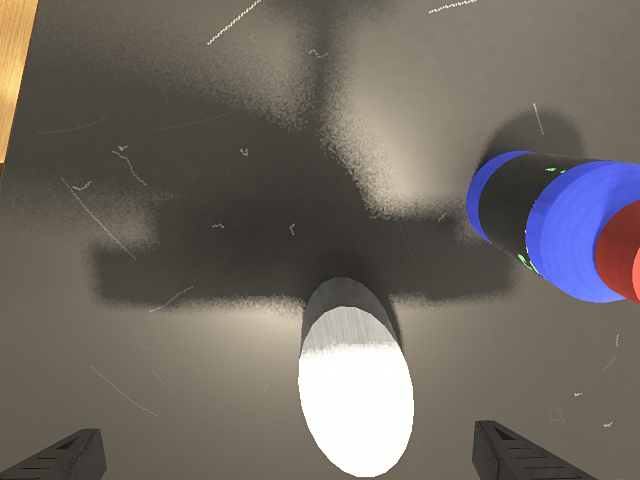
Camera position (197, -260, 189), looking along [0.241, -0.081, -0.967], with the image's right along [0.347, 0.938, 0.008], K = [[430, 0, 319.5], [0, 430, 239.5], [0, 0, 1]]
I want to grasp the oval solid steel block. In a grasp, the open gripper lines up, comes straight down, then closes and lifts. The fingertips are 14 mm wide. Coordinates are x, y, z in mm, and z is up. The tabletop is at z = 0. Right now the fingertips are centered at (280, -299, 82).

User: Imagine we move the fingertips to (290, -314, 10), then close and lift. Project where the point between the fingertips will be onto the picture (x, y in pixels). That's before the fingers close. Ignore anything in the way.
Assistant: (276, 362)

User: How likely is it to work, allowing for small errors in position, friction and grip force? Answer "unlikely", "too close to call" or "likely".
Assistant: unlikely
